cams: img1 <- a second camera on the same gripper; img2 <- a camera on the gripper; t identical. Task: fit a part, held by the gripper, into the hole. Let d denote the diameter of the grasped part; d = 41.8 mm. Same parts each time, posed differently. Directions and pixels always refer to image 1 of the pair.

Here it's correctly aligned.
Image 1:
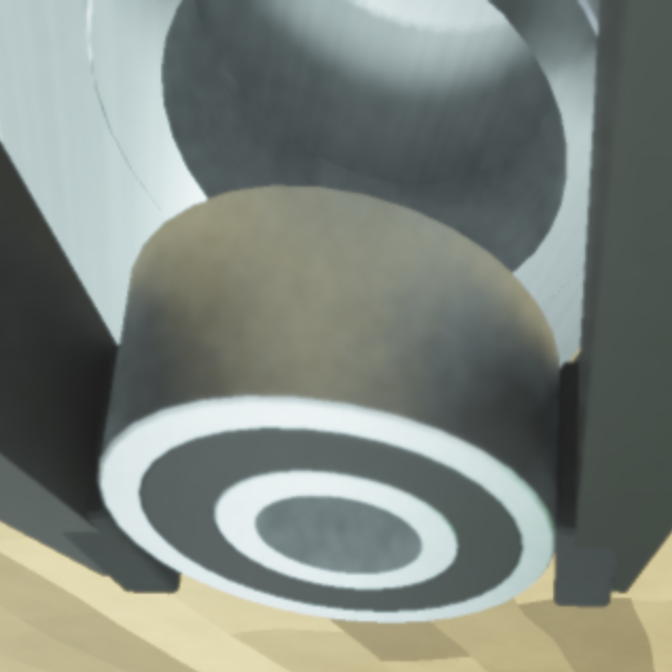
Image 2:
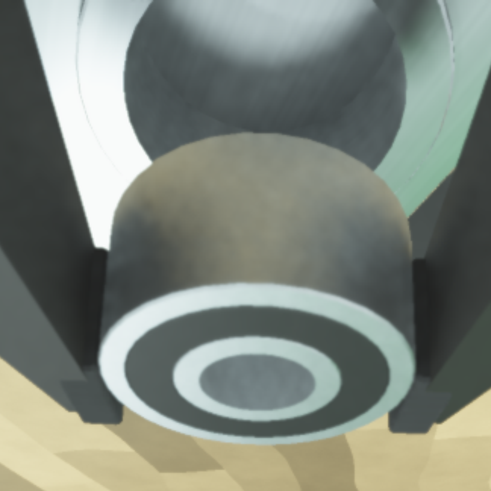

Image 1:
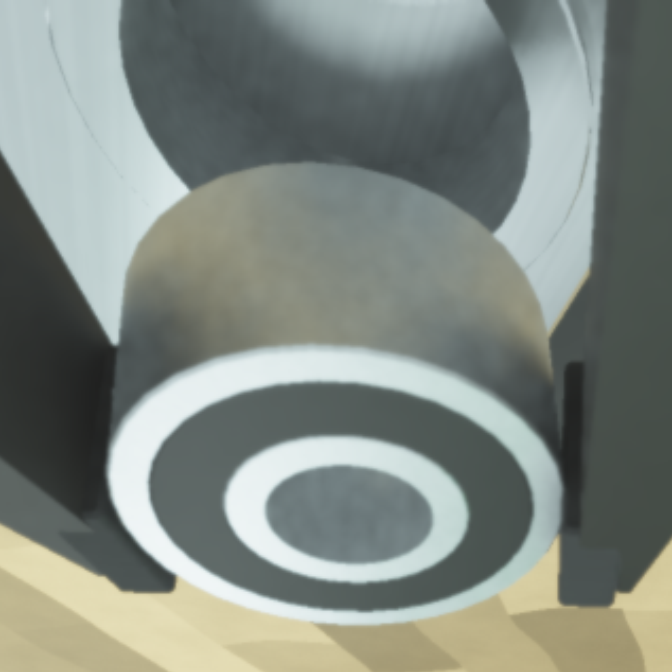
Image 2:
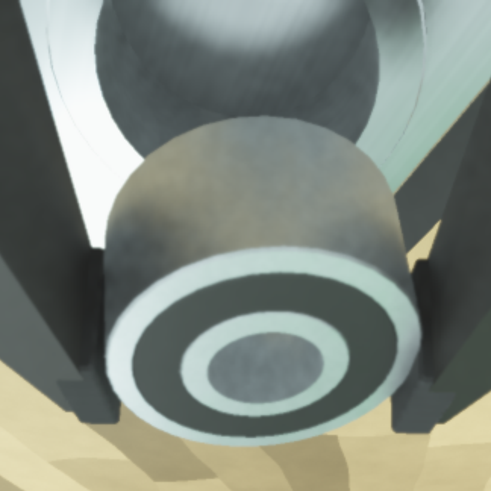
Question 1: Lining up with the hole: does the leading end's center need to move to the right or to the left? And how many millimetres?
3.7 mm left

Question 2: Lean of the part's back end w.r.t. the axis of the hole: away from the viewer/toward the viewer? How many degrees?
6 degrees toward

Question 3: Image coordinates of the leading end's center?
(347, 361)

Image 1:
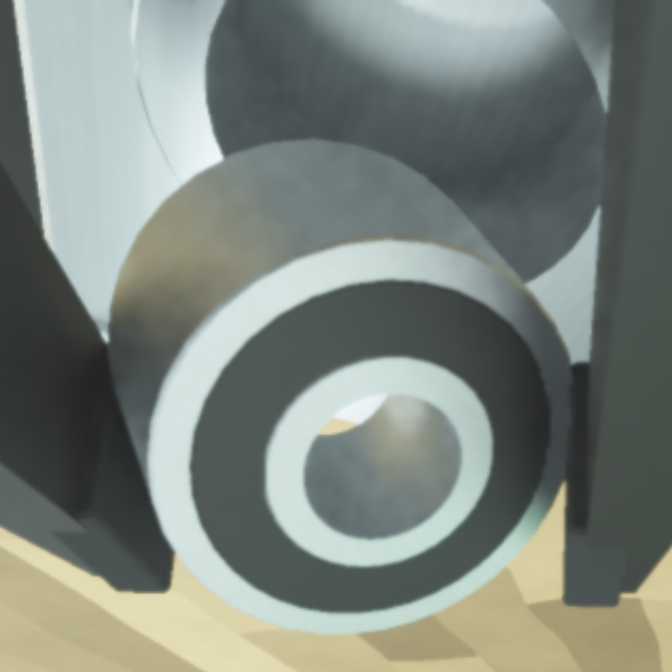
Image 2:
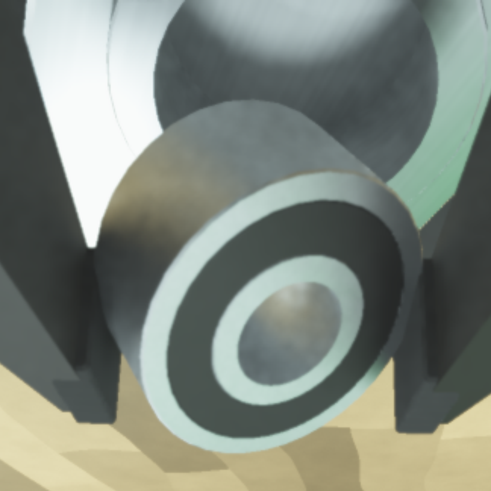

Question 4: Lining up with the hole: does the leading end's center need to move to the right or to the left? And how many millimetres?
7.4 mm right

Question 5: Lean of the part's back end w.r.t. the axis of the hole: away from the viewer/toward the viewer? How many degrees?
27 degrees toward

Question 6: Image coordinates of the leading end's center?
(324, 367)

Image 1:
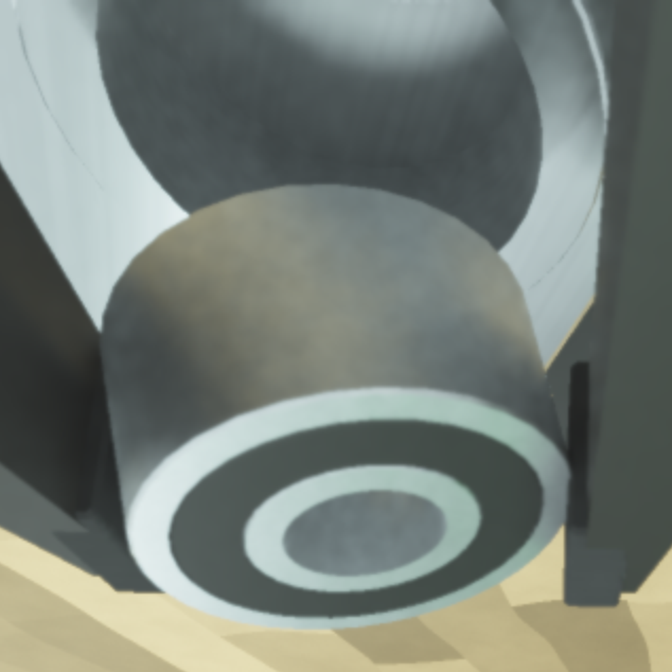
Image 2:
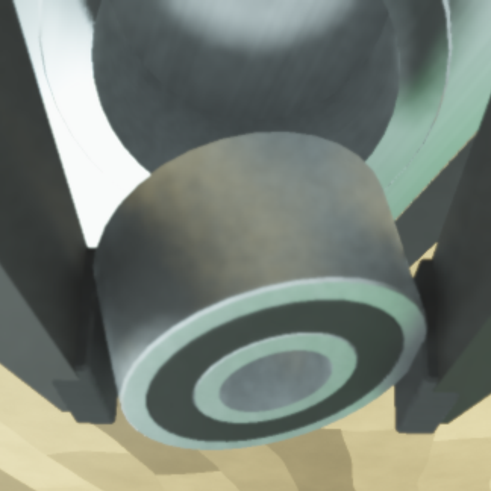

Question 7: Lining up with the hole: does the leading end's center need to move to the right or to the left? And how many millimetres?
2.0 mm left

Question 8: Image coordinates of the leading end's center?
(330, 368)

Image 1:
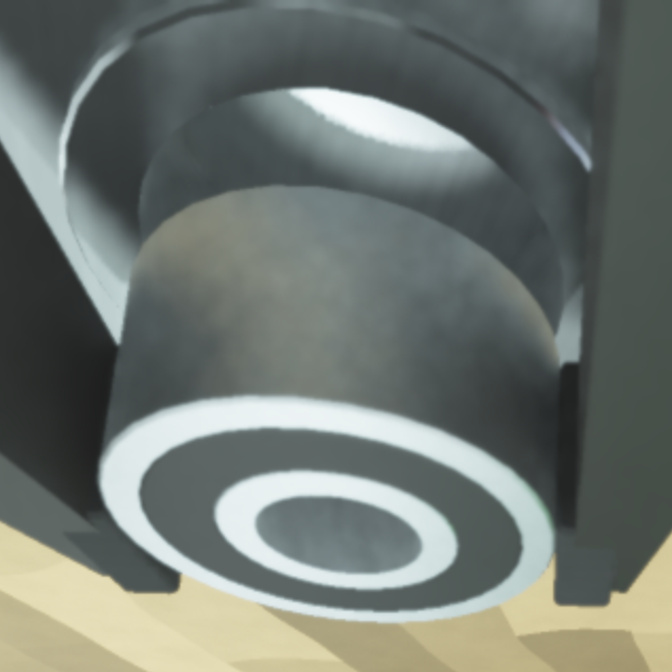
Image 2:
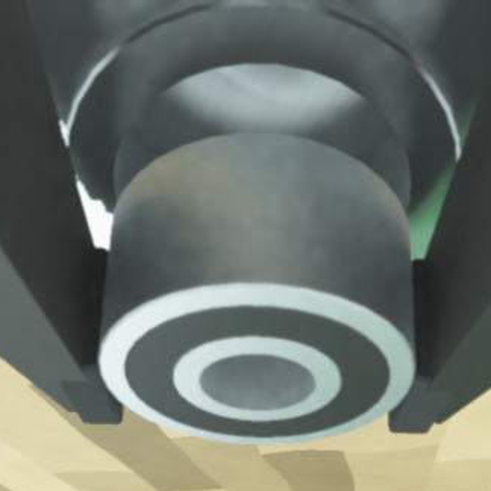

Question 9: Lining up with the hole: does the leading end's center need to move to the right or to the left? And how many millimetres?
0.0 mm

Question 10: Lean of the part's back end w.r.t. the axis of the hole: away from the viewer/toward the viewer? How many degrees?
0 degrees

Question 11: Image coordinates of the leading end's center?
(355, 365)

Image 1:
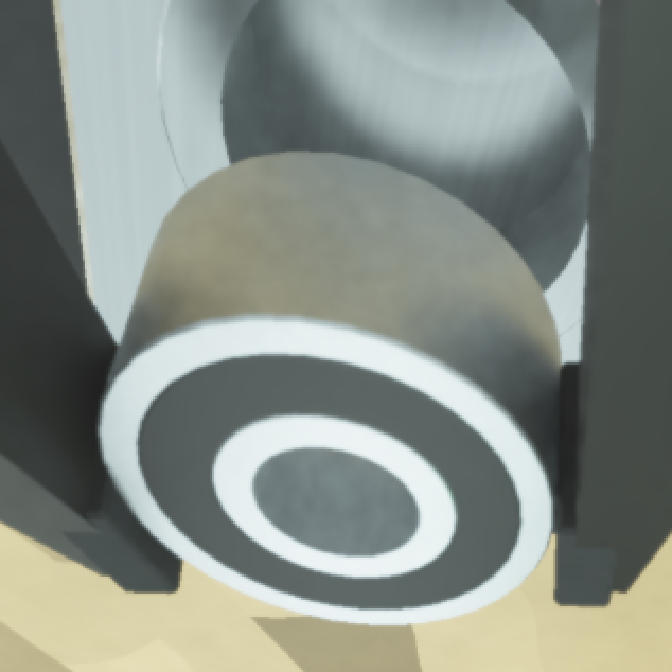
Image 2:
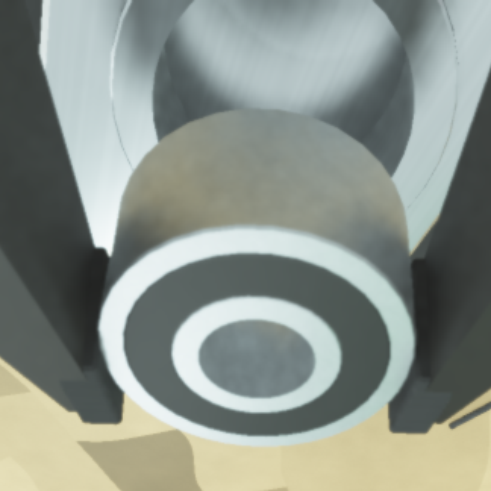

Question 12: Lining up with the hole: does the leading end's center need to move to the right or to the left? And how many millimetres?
1.9 mm right

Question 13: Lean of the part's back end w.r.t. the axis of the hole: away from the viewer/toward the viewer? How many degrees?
0 degrees

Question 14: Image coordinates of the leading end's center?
(362, 359)
